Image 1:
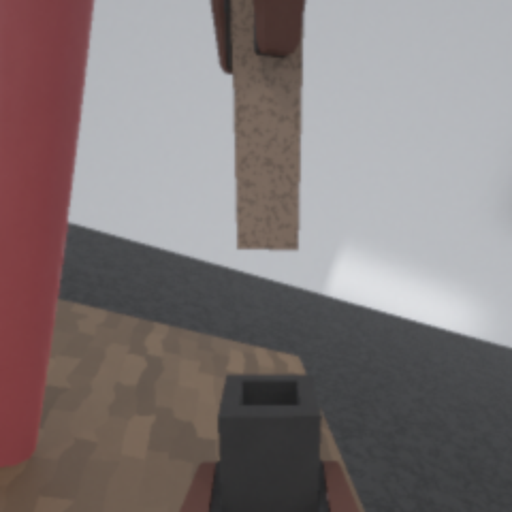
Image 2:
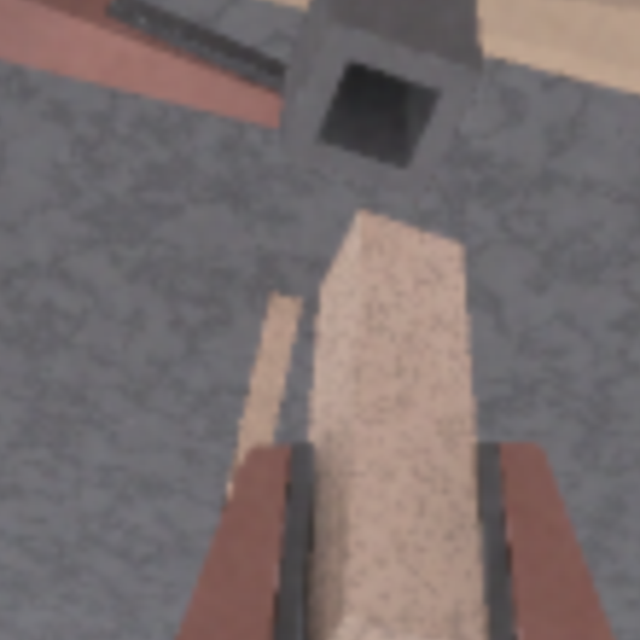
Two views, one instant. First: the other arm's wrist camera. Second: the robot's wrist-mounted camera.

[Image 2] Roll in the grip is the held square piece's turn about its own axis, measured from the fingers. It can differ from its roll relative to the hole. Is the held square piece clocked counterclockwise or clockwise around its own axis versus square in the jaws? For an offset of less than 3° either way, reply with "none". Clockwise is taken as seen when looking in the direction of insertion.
clockwise

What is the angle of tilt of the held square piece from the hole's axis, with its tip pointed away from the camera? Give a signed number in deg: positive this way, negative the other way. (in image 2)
0

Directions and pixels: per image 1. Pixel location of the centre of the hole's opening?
[269, 392]

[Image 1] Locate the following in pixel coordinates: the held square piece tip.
[269, 245]

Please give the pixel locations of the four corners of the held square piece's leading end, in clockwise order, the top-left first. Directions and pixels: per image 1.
[242, 241], [297, 242], [298, 250], [236, 249]

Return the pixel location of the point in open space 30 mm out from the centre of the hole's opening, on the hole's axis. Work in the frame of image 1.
[270, 244]

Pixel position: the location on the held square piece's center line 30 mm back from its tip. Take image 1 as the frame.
[269, 59]

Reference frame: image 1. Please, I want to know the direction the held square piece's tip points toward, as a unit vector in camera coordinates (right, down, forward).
[-0.02, 0.93, 0.37]

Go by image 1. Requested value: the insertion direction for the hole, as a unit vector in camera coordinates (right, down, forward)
[-0.02, 0.93, 0.37]

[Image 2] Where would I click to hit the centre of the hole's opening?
[378, 116]

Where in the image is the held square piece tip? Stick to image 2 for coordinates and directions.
[390, 268]

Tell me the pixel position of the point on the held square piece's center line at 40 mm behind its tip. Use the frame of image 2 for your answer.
[388, 586]

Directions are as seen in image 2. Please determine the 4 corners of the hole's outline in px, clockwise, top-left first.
[348, 59], [442, 91], [406, 170], [314, 140]

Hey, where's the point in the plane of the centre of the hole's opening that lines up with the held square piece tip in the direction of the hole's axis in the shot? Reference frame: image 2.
[391, 119]

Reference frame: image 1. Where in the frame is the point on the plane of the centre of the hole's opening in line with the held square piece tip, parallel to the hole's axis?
[269, 389]
